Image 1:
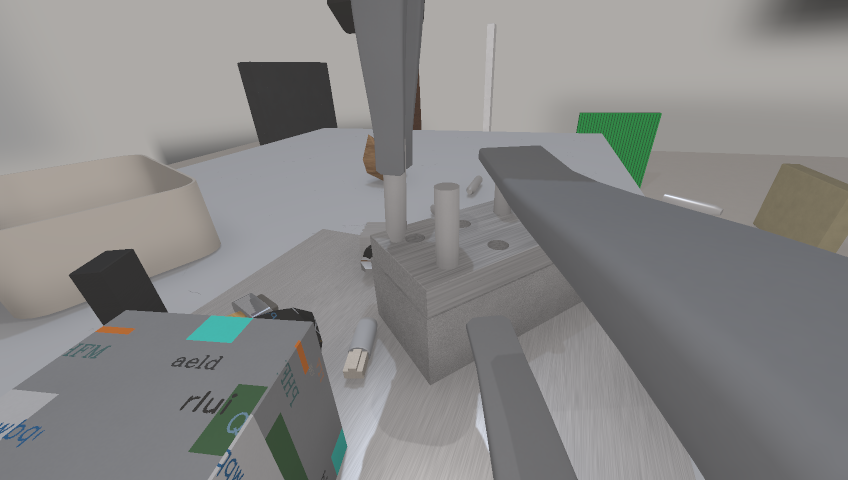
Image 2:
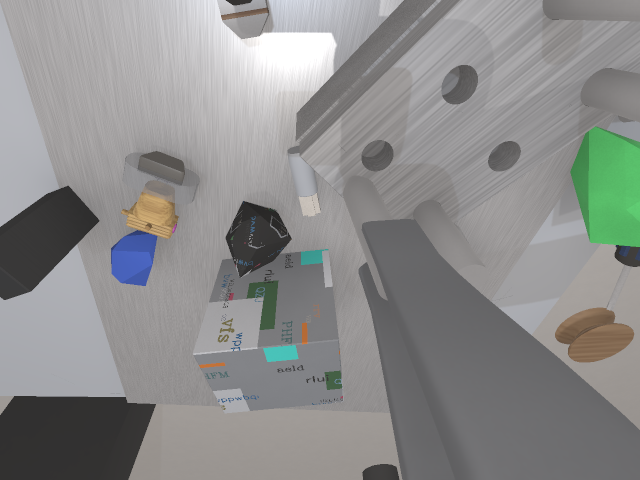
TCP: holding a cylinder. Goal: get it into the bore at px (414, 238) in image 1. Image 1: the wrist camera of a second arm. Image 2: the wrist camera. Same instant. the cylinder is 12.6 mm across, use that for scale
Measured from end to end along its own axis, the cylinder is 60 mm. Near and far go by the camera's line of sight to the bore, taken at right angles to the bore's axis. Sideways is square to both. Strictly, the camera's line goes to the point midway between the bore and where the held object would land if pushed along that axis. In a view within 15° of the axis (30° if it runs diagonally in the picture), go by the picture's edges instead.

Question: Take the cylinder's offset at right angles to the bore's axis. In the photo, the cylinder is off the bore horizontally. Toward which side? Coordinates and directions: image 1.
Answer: The left side
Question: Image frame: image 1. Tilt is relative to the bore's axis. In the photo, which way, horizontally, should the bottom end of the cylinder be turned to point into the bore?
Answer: Right
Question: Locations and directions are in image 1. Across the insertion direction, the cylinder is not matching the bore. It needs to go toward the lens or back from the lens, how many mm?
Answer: Back from the lens, 7 mm.
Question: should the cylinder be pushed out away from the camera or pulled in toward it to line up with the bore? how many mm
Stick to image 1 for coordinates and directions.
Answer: pushed out away from the camera, 7 mm
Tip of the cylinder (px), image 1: (396, 239)
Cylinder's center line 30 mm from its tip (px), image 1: (395, 193)
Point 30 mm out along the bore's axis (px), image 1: (412, 193)
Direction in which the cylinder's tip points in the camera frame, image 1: [-0.02, 0.88, 0.48]
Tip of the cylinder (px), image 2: (355, 184)
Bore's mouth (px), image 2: (377, 156)
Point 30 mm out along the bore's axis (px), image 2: (395, 190)
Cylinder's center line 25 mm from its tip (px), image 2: (369, 214)
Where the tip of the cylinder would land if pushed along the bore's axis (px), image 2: (354, 180)
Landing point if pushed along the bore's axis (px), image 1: (397, 244)
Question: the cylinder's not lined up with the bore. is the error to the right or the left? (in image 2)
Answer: to the left
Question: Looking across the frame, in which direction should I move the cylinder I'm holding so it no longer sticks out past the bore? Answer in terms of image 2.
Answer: To the right.
